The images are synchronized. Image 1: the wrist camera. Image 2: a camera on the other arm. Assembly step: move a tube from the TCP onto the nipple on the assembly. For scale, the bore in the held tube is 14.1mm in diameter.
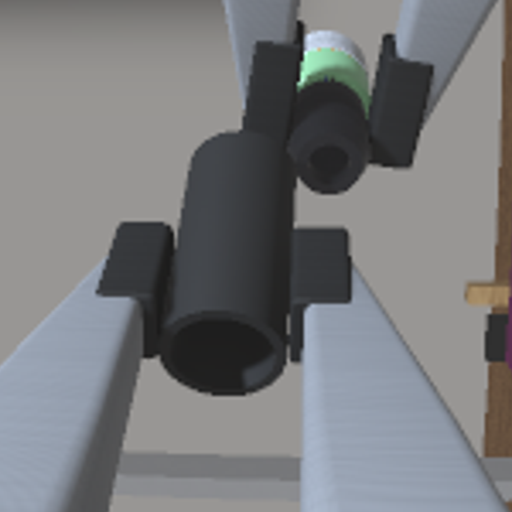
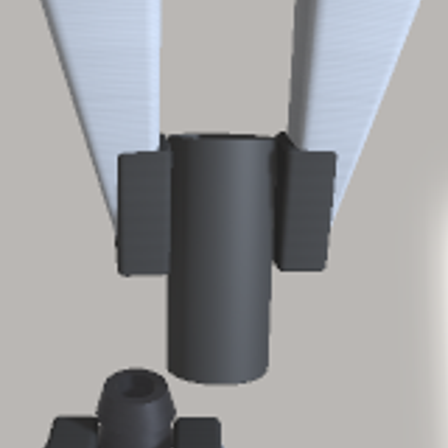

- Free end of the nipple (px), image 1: [329, 164]
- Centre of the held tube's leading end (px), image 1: [242, 172]
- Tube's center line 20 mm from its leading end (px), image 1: [232, 259]
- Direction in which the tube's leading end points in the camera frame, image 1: [0.06, -0.64, 0.76]
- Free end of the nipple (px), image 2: [135, 386]
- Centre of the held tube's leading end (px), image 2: [216, 368]
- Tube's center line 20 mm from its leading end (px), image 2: [219, 250]
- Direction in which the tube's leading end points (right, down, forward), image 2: [-0.01, 0.94, 0.34]
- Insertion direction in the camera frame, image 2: [-0.02, 0.82, 0.57]
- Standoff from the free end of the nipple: 0.2 cm
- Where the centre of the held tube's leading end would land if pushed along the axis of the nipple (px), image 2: [216, 379]
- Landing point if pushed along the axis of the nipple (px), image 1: [243, 167]

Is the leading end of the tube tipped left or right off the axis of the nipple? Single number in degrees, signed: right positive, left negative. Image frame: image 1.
1

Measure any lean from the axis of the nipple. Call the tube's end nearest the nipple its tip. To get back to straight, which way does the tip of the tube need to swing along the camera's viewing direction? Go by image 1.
Away from the camera

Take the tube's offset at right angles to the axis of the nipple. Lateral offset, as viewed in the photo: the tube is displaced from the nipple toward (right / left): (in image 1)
Left

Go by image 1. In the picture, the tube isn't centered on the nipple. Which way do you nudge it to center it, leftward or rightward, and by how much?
Rightward, 14 mm

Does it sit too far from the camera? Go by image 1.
Yes.
